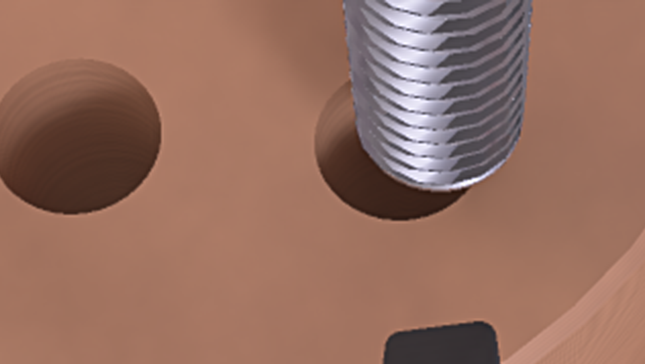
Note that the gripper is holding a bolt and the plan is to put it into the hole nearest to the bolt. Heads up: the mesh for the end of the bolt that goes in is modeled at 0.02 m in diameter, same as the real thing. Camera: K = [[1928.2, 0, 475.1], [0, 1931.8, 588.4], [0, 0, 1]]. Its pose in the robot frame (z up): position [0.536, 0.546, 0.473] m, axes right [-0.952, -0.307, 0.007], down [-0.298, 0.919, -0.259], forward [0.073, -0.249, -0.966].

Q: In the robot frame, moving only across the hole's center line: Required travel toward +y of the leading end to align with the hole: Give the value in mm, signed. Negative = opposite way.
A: 0.2

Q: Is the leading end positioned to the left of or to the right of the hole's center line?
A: Right

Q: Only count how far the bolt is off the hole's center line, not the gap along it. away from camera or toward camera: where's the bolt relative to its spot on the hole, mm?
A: toward camera, 1.6 mm

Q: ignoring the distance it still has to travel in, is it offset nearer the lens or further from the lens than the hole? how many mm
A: nearer the lens, 1.6 mm

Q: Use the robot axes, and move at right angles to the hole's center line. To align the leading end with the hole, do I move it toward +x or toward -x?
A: +x

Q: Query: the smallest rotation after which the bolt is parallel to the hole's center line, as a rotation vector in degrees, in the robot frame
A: [0, 0, 0]

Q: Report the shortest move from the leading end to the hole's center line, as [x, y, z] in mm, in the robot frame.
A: [5.1, 0.2, 0.0]
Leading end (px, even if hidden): [440, 118]
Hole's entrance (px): [400, 141]
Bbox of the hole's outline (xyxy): [314, 65, 485, 220]
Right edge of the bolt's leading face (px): [517, 115]
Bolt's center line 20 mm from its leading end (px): [438, 24]
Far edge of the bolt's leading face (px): [437, 48]
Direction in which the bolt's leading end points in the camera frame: [-0.01, 0.26, 0.97]
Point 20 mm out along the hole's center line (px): [394, 54]
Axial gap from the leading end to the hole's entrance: 8.4 mm
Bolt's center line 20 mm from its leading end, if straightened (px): [438, 24]
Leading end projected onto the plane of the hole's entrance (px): [441, 152]
